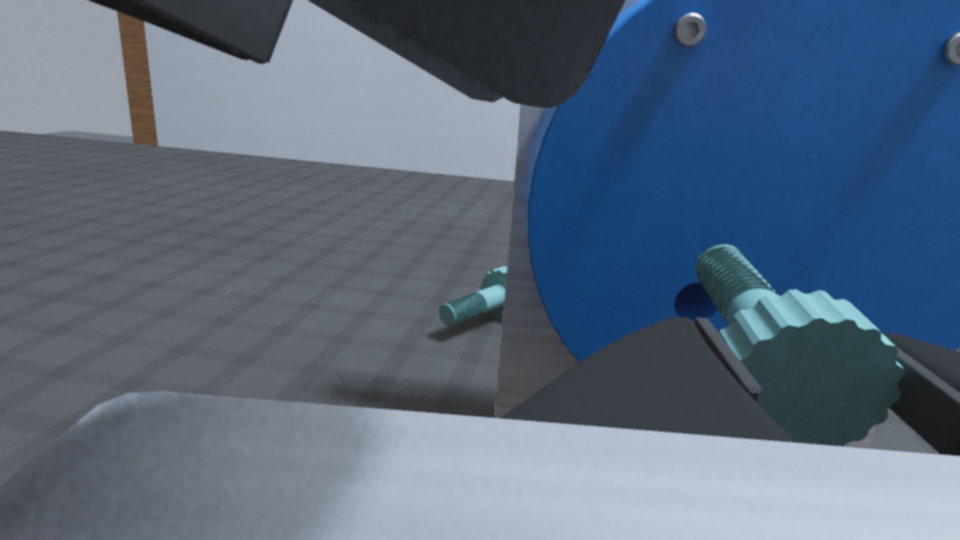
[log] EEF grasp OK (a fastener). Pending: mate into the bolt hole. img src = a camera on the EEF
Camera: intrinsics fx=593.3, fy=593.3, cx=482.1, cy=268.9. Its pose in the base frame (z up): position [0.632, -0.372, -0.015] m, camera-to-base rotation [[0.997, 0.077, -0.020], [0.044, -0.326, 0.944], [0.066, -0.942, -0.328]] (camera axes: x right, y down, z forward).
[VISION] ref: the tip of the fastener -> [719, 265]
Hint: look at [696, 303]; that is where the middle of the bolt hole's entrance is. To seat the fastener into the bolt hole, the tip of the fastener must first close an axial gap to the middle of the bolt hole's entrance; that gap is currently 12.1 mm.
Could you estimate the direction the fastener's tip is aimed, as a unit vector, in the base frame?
[0.01, 0.99, 0.10]
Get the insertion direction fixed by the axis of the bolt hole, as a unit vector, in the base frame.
[0.00, 1.00, 0.00]
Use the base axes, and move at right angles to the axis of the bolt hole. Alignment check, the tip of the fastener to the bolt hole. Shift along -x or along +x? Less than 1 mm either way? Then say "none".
+x
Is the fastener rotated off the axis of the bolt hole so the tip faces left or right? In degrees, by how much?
right, 1 degree
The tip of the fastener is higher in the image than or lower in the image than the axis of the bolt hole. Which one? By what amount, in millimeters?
higher, 11.6 mm
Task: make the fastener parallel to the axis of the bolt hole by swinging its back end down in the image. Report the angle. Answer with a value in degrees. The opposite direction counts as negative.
-6
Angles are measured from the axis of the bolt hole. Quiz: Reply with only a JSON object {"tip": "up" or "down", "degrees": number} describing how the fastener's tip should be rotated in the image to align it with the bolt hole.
{"tip": "down", "degrees": 6}
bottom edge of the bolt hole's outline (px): [693, 323]
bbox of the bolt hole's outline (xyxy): [674, 282, 719, 323]
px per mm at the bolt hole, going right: 5.3
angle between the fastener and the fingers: 6 degrees
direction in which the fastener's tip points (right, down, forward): [0.06, -0.42, 0.91]
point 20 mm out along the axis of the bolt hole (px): [733, 351]
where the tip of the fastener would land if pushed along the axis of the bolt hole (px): [697, 244]
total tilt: 6 degrees
